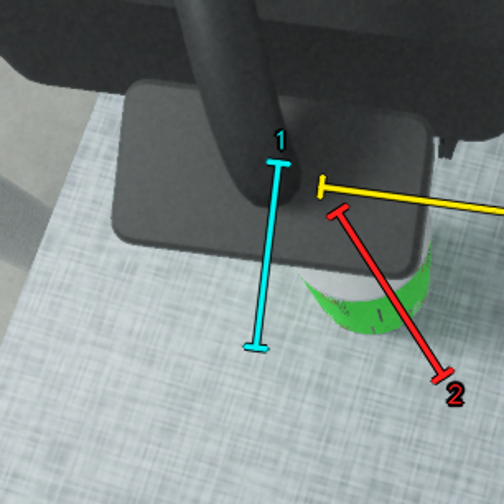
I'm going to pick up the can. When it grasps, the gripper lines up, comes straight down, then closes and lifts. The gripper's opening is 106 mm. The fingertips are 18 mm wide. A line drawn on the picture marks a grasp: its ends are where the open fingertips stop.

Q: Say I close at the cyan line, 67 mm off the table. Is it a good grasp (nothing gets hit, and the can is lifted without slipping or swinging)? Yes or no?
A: No
